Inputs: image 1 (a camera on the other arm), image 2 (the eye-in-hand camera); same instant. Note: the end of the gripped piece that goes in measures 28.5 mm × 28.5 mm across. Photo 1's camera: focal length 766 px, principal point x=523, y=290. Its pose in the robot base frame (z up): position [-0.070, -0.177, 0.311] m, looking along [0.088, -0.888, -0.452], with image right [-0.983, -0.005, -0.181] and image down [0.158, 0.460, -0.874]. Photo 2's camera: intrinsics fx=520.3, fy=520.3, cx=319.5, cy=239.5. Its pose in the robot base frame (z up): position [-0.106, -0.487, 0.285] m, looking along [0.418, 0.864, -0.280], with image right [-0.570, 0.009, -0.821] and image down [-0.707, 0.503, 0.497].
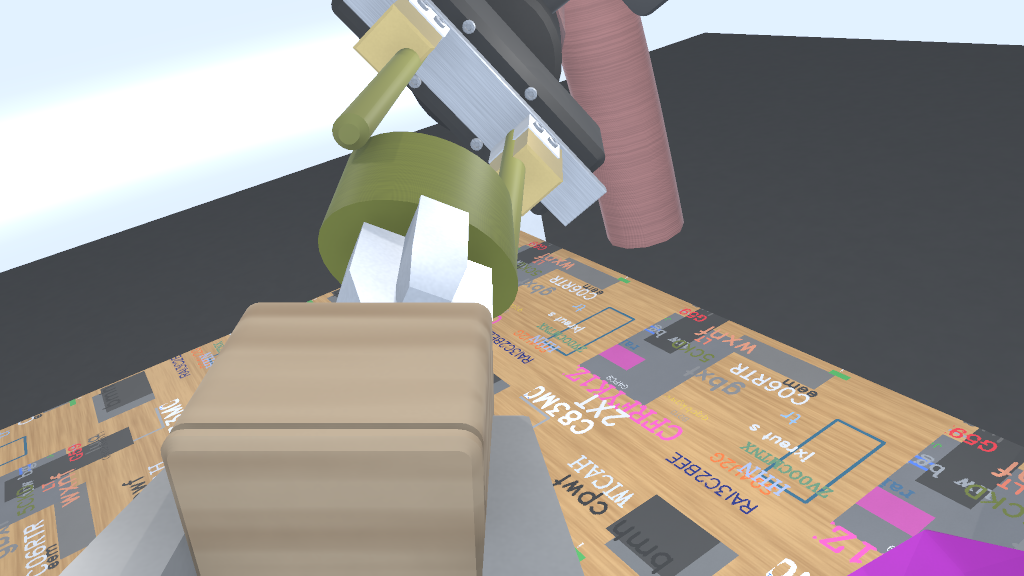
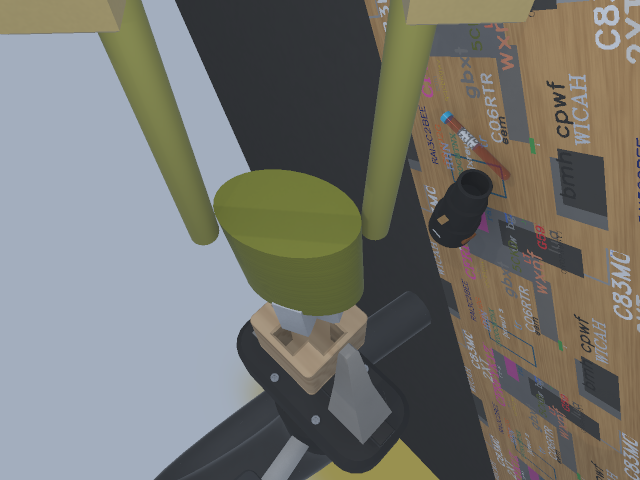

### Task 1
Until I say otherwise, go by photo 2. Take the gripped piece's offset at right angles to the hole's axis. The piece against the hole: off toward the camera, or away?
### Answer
toward the camera

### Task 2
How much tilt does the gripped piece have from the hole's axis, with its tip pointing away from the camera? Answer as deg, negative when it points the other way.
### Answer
-1.0

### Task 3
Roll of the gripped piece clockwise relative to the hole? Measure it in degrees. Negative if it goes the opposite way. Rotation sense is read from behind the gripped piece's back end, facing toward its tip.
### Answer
-24.2

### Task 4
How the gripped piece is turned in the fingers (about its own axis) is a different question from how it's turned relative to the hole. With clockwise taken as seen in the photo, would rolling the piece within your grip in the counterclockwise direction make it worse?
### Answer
No

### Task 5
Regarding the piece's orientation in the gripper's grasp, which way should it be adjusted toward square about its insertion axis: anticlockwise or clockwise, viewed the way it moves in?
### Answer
Anticlockwise

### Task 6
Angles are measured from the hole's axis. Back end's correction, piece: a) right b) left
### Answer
a

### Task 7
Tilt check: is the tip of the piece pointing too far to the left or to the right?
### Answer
right
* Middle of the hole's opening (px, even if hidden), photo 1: x=378, y=401
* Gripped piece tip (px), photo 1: x=410, y=339
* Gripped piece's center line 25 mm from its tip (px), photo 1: x=419, y=272
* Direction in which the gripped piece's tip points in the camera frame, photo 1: [0.05, 0.51, -0.86]
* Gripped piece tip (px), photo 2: x=311, y=306
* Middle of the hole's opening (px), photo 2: x=308, y=318
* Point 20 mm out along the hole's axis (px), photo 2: x=306, y=300
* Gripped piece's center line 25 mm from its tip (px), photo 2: x=303, y=279
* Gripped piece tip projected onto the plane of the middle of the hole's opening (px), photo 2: x=313, y=322
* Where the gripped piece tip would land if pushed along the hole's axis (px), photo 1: x=395, y=401
